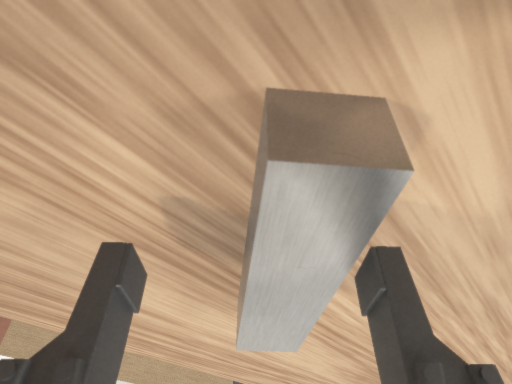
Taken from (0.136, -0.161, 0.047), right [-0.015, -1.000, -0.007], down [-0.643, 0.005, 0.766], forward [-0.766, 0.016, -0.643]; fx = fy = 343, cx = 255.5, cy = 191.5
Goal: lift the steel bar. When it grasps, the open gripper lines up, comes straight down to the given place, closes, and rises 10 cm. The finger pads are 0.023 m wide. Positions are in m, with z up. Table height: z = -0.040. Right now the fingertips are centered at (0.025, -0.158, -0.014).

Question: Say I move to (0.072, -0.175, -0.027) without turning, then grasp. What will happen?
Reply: It swings in the fingers, since they grip too far from its center of mass.

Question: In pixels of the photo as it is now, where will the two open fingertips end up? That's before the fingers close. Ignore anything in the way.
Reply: (167, 136) and (452, 141)

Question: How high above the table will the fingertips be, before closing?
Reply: 0.013 m
